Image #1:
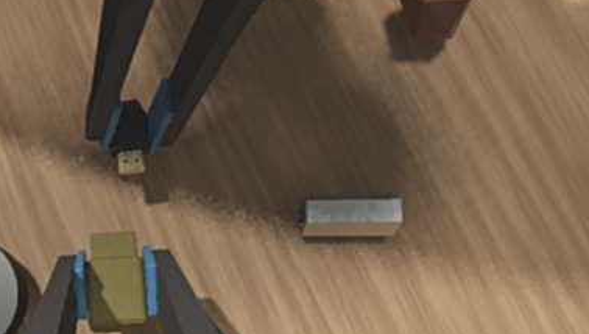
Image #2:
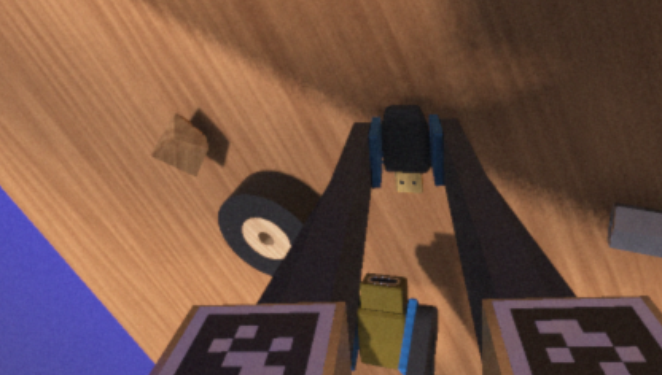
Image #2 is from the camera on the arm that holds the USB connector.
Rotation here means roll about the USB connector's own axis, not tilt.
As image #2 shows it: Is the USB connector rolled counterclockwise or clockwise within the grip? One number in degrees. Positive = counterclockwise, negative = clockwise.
-17
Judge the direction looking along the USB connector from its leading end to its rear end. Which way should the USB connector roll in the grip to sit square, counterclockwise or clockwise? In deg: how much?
17 degrees clockwise
